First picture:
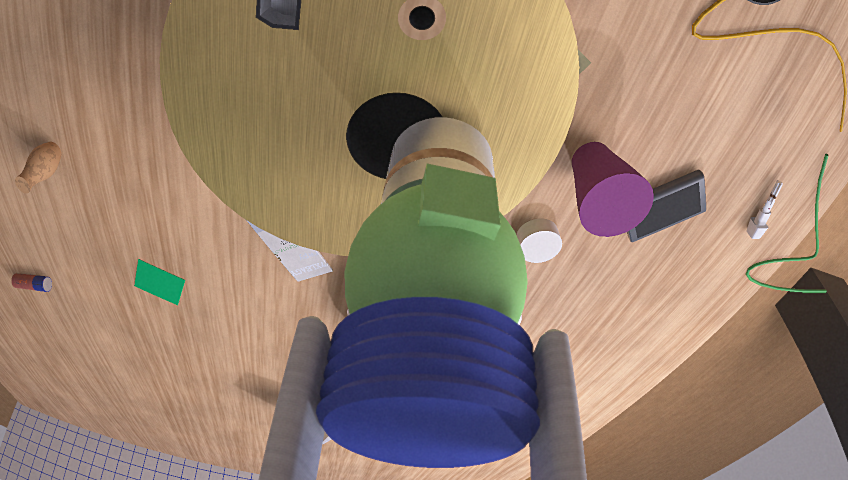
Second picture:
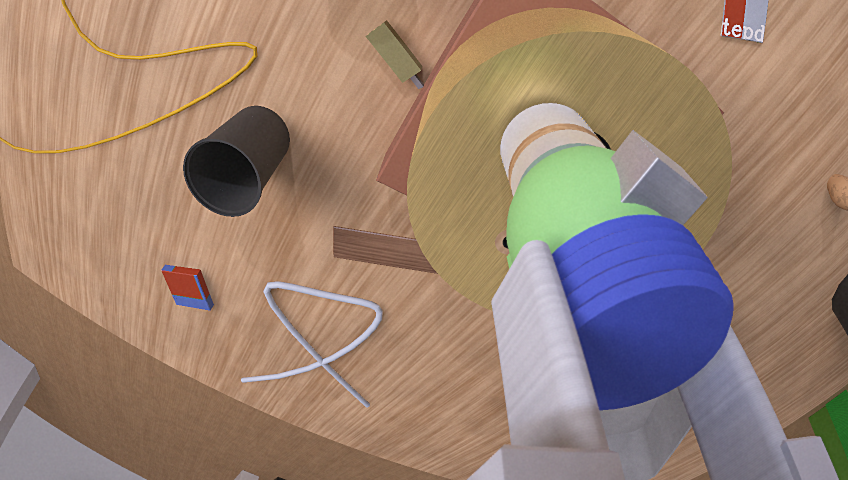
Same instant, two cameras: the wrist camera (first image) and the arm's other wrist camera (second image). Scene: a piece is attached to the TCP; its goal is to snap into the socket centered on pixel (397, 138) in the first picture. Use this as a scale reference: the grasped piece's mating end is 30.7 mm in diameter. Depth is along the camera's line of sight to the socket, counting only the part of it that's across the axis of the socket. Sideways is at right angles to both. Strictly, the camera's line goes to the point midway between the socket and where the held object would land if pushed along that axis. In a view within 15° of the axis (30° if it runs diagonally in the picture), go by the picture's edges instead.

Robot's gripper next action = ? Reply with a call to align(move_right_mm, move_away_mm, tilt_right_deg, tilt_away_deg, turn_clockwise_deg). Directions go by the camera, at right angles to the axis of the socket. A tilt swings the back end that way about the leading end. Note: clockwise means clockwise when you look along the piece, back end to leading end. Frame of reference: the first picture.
align(-13.4, -6.1, 5, -1, 0)
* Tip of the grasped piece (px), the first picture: (442, 159)
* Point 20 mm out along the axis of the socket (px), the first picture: (395, 176)
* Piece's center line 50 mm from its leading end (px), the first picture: (435, 286)
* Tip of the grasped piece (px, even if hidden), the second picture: (545, 145)
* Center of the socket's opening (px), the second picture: (572, 168)
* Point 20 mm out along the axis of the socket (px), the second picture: (584, 199)
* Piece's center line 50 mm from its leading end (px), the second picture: (592, 238)
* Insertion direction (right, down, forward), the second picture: [0.09, -0.61, 0.79]
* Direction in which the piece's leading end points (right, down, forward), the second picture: [0.00, -0.62, 0.79]
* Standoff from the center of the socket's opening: 2.8 mm
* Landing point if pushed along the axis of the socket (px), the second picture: (544, 141)
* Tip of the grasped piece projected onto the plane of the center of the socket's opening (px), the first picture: (441, 154)
